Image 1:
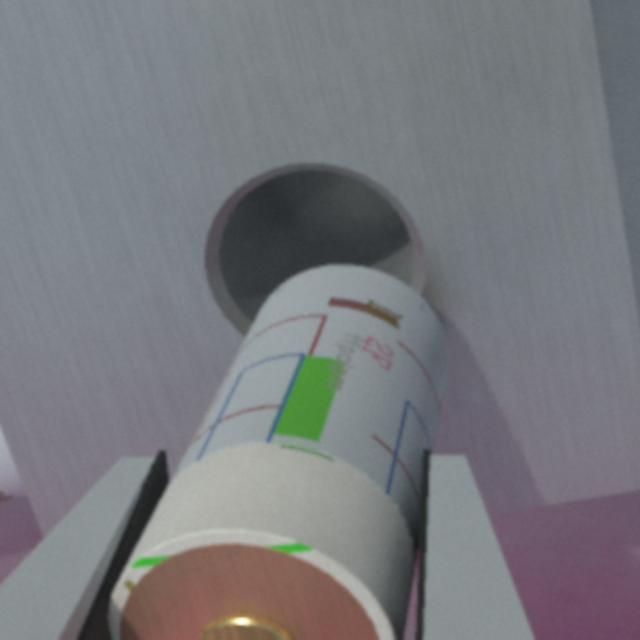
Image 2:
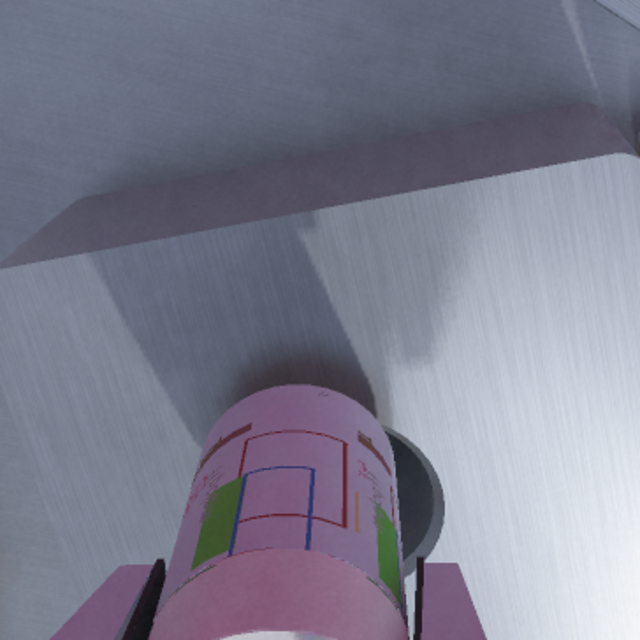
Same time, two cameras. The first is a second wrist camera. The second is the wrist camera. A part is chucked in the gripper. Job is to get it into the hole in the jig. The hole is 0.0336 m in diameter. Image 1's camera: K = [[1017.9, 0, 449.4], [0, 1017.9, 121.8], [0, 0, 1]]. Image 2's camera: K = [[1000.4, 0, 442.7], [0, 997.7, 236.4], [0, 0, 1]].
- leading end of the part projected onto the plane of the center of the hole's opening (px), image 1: (354, 329)
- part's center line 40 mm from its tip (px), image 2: (283, 628)
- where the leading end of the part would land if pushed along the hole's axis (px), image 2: (303, 448)
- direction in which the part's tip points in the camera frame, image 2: [-0.09, -0.30, 0.95]
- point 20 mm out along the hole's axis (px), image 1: (298, 325)
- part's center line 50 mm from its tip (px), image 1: (275, 578)
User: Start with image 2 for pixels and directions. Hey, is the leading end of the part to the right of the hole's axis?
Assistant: no
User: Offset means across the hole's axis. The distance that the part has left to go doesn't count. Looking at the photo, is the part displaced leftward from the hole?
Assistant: Yes
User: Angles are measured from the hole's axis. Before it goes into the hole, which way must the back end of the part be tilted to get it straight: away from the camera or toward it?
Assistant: The back end must be tilted 2° away from the camera.
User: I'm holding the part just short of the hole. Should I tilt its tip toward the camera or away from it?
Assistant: Toward the camera.
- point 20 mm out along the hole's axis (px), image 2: (329, 578)
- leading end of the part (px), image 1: (350, 352)
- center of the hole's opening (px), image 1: (315, 266)
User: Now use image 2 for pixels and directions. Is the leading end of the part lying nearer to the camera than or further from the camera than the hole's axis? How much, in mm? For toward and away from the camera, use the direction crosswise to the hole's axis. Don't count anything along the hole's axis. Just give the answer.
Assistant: nearer, 11 mm
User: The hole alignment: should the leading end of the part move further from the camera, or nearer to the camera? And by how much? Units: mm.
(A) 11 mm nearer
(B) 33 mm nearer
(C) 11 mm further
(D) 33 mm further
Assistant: C
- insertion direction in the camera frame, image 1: [0.00, -0.32, 0.95]
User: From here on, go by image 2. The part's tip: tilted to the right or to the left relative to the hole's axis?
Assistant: left
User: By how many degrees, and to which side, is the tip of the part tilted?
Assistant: 5° to the left
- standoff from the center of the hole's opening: 7 mm
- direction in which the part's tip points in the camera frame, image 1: [0.09, -0.33, 0.94]
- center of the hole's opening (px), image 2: (341, 508)
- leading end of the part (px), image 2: (298, 471)
